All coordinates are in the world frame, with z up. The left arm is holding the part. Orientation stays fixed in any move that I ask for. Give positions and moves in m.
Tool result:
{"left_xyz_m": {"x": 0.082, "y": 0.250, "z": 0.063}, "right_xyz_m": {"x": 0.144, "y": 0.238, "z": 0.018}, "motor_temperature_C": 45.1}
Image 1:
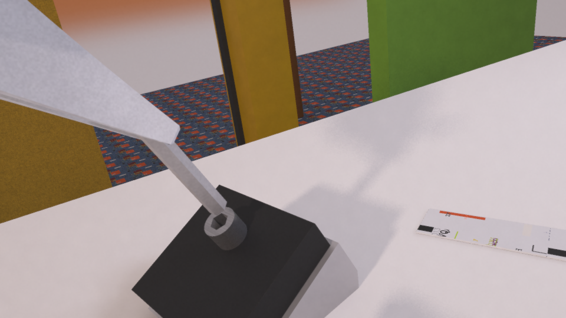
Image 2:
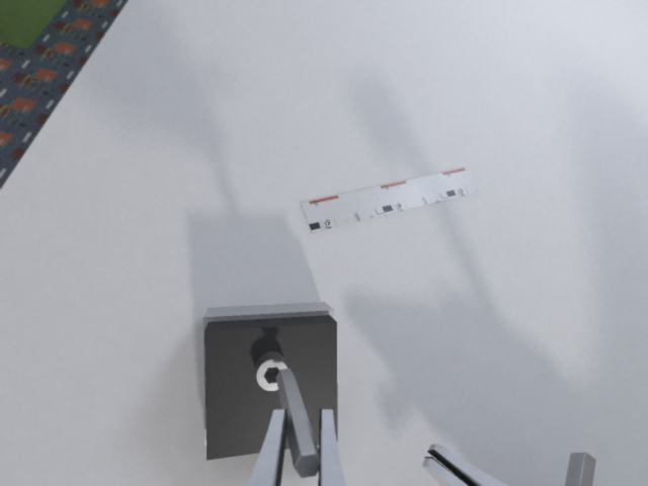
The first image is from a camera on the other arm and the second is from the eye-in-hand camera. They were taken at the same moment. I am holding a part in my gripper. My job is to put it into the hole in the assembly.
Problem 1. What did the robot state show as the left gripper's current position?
{"x": 0.082, "y": 0.250, "z": 0.063}

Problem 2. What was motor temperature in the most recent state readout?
45.1 C
